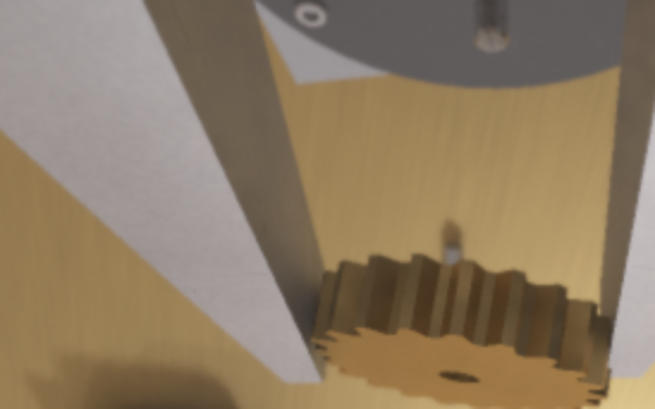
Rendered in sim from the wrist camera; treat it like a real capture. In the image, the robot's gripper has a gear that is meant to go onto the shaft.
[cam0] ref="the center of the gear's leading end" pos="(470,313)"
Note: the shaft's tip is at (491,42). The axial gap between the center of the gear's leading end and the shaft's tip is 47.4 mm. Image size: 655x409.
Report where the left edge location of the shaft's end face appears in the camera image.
(477,42)

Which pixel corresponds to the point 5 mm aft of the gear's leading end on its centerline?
(464,346)

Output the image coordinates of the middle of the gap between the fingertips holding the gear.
(465,340)

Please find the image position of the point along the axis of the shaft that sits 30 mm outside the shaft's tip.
(492,207)

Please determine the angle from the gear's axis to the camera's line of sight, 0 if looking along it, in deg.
73°

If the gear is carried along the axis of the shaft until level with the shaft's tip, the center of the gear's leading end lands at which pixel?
(470,43)

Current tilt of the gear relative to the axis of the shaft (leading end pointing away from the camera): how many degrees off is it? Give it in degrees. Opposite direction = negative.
-7

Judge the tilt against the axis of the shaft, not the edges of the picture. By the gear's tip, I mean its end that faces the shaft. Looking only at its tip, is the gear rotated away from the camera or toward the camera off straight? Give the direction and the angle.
Toward the camera, 7°

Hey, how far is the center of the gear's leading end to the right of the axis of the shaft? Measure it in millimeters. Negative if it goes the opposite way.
-3.4

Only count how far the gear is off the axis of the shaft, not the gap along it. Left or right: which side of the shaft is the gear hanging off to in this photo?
left

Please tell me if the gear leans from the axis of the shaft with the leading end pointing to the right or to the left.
Right

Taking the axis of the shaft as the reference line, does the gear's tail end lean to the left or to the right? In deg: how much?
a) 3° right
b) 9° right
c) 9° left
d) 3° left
c
